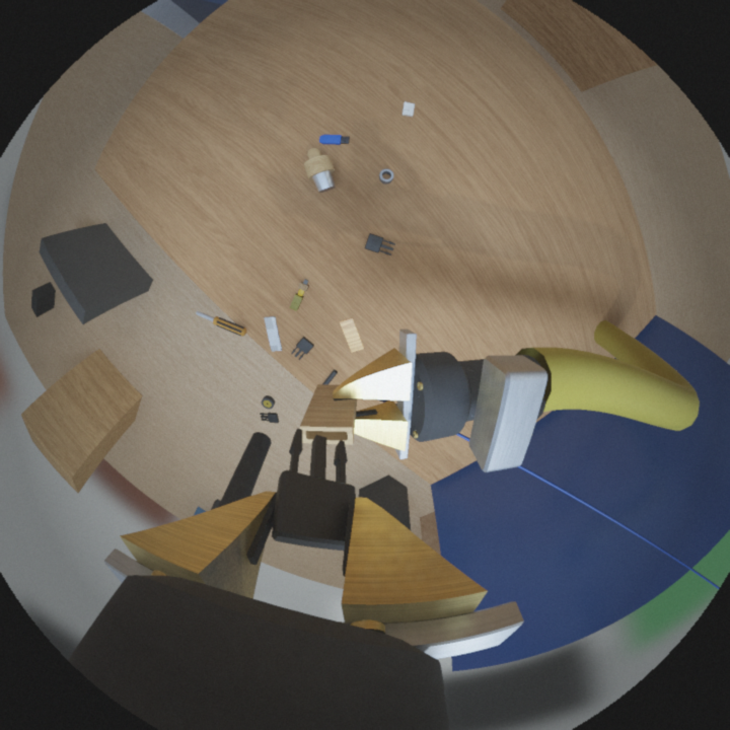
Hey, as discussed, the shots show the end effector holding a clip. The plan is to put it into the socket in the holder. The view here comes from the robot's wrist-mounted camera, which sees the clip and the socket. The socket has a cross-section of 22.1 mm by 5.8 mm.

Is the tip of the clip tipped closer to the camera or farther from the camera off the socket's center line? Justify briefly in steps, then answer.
If it were straight, the clip would be seen about 38° from end-on
It's seen about 50° from end-on
Its tail end leans 50 - 38 = 12° farther from the camera, so its tip points closer to the camera
Final answer: Closer

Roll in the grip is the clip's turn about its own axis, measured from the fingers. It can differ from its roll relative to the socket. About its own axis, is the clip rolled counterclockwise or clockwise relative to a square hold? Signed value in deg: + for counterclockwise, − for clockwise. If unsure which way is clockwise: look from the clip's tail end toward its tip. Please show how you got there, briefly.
Across its tip, its midline runs from (295, 431) to (342, 445)
Square in the fingers, that would run from (294, 439) to (344, 437)
So it's rolled about 28° clockwise
Final answer: -28

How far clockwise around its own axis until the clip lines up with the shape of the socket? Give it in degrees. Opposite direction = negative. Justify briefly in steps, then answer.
Across its tip, its midline runs from (295, 431) to (342, 445)
Matched to the socket, that would run from (294, 439) to (344, 437)
So it's rolled about 27° clockwise
Final answer: -27

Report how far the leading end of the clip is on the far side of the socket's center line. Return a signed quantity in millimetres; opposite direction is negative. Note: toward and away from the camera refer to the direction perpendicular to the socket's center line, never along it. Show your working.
Tip at (319, 438), socket at (326, 435)
Gap along the axis ≈ 31.3 mm
Pushed straight in, it lands at (330, 400)
Its miss has a component of 35.5 px closer to the camera
Scale that way ≈ 1.66 px/mm
Offset = 35.5 / 1.66 = 21.4 mm
Final answer: -21.4

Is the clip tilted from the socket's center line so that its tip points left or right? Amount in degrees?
9 degrees left

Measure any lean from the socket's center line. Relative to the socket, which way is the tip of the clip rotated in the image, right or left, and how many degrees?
Left, 9 degrees

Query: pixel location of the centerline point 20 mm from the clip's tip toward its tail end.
(317, 484)

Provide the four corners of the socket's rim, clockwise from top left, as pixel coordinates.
(305, 430), (347, 431), (347, 440), (306, 439)

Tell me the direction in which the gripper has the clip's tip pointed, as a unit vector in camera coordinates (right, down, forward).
[-0.08, -0.56, 0.83]

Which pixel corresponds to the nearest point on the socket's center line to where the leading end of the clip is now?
(316, 477)

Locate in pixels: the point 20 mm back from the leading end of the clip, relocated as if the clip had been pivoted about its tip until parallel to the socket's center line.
(309, 475)
